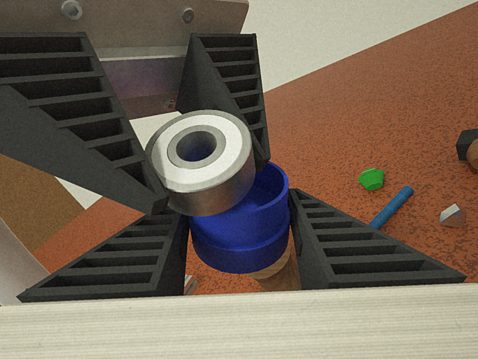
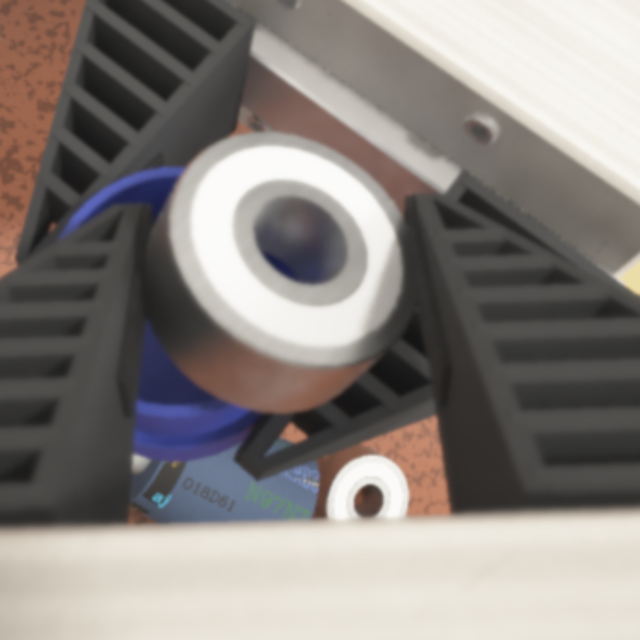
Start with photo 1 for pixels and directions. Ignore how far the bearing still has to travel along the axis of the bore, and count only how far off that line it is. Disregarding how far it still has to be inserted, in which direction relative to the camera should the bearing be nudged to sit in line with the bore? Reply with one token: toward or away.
away
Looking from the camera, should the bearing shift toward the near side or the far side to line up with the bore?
Far side
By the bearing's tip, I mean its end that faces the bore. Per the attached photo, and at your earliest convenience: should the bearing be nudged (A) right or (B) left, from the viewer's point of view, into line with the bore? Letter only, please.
A
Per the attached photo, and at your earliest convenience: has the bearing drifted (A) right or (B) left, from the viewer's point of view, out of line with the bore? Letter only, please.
B
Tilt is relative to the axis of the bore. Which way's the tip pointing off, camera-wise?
Away from the camera.
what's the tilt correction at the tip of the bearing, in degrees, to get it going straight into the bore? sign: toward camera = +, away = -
+18.6°
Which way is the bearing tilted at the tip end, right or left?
Right
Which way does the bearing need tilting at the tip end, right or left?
Left
